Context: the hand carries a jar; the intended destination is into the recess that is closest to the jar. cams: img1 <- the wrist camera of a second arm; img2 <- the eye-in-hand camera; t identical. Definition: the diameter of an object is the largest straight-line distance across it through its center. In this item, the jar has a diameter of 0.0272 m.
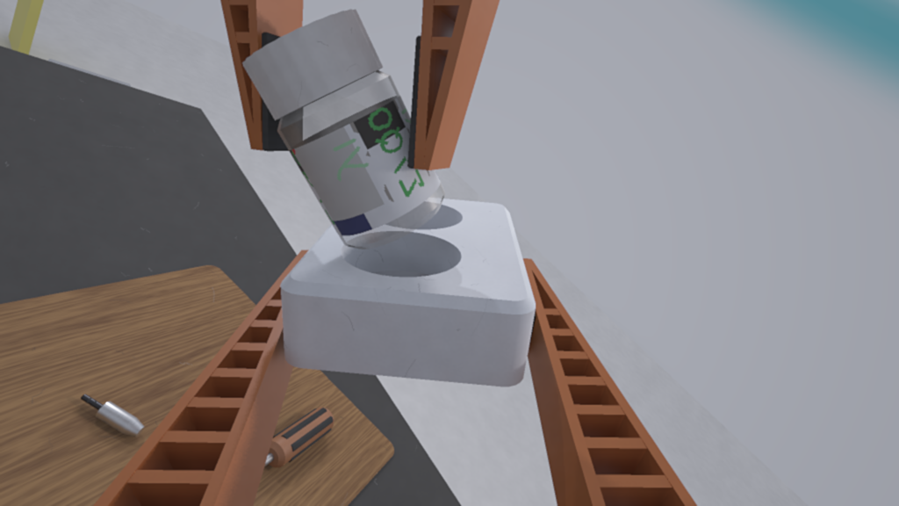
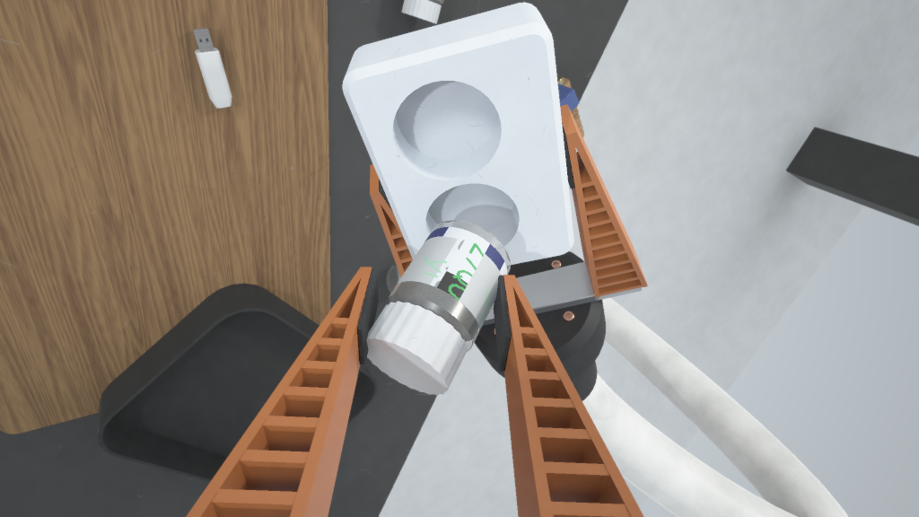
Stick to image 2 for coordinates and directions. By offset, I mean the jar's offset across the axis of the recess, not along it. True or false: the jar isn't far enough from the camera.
False

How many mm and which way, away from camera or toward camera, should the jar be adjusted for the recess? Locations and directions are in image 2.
3 mm toward the camera.

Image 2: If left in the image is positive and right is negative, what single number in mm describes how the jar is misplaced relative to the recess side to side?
+1 mm

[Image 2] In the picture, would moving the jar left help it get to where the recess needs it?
No

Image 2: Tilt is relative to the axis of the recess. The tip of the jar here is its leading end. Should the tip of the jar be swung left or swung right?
It should be swung left.

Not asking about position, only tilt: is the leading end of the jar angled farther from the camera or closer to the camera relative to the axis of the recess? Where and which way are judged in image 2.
closer

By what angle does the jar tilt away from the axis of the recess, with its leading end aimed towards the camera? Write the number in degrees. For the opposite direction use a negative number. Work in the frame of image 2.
9
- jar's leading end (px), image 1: (397, 222)
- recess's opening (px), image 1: (402, 251)
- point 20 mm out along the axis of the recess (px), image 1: (405, 173)
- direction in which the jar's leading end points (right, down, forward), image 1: [0.41, 0.83, 0.37]
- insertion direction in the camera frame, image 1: [-0.08, 0.93, 0.37]
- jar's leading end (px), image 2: (472, 247)
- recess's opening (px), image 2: (472, 223)
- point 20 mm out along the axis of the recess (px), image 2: (476, 264)
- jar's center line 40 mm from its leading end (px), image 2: (412, 353)
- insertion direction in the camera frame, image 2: [-0.03, -0.66, 0.75]
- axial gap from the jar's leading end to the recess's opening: 9 mm
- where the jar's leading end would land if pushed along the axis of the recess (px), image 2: (471, 230)
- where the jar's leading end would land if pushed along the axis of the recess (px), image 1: (396, 255)

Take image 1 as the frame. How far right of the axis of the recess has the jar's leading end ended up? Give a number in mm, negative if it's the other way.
-1
